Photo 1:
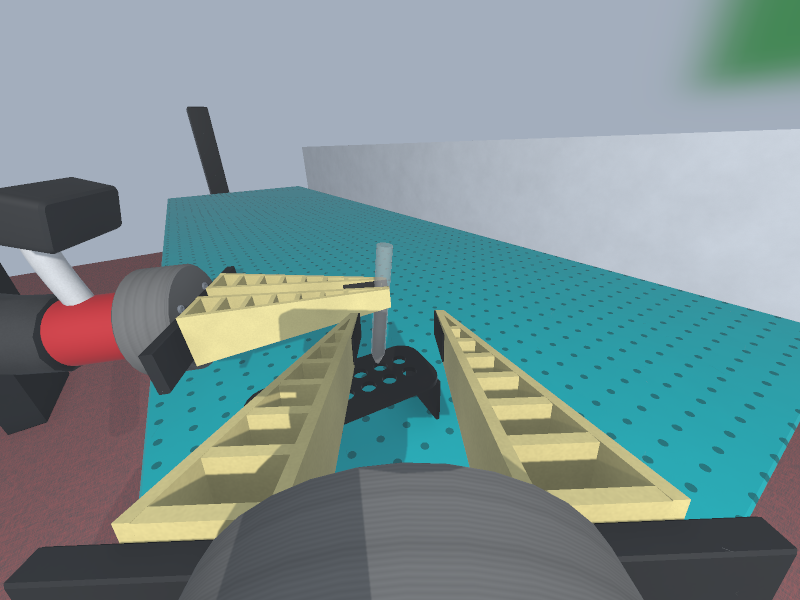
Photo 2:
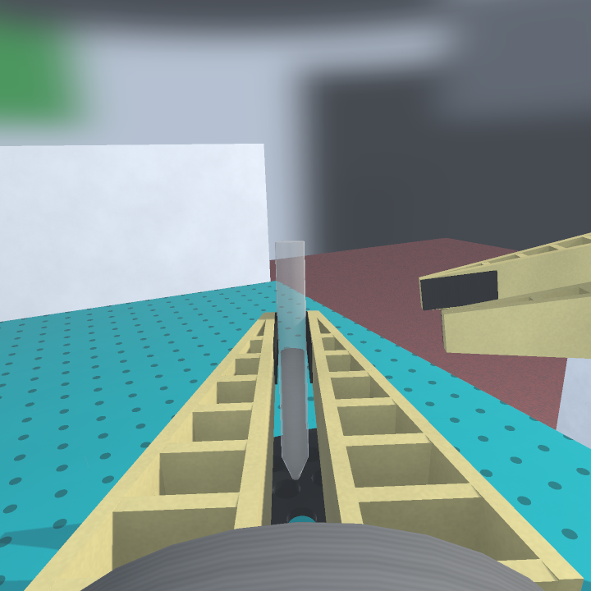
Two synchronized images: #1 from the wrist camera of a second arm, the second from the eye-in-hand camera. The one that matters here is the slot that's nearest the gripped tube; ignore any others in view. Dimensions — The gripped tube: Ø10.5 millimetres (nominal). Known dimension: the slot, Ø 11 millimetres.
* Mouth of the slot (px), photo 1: (380, 366)

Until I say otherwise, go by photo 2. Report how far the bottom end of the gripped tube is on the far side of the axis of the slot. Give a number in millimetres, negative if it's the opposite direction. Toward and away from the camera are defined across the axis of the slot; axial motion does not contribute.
-2.2

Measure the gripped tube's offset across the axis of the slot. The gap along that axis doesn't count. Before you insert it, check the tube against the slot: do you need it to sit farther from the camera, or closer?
Farther
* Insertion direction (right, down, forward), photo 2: [0.03, 0.96, 0.28]
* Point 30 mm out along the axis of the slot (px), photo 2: (283, 423)
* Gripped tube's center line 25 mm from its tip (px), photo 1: (379, 334)
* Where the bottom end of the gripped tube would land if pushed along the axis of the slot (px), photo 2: (296, 492)
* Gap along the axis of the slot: 6.8 mm

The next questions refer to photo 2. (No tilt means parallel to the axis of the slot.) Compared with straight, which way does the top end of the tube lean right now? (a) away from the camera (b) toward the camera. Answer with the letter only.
a
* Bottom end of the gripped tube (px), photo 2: (295, 477)
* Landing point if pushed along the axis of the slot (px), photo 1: (377, 369)
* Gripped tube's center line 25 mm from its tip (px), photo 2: (294, 418)
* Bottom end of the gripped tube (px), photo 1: (377, 362)
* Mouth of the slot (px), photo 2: (286, 488)

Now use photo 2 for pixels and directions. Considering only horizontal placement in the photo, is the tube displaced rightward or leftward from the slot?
It's displaced rightward.
